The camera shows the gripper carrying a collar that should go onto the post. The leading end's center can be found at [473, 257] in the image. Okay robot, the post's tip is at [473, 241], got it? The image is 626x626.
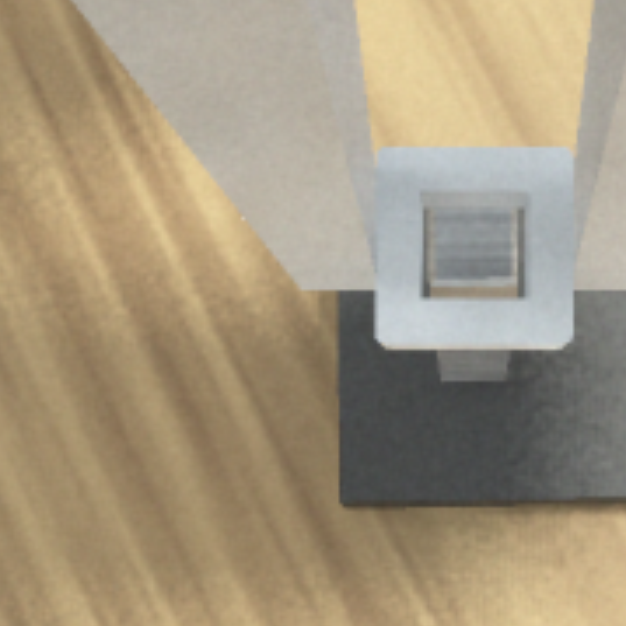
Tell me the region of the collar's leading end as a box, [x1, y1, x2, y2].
[382, 167, 565, 349]
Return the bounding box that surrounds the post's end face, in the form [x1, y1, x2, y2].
[434, 203, 512, 279]
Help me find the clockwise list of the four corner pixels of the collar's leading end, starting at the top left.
[382, 167], [565, 167], [565, 349], [382, 349]
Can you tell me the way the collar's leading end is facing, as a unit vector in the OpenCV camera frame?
[0.00, 0.02, 1.00]
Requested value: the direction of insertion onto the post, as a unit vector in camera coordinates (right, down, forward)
[0.00, 0.13, 0.99]
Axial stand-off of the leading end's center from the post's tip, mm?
Unclear from nearly end-on: probably 0 to 12 mm. A look from the side would settle it.
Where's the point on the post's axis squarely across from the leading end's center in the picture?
[473, 221]
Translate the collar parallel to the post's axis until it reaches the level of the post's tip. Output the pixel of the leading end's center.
[473, 275]
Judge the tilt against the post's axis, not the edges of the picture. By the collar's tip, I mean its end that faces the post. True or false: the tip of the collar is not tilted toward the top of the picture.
False
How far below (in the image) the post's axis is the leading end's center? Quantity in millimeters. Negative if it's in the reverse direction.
2.8
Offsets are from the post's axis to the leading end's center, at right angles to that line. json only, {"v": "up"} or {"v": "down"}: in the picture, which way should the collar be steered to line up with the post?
{"v": "up"}
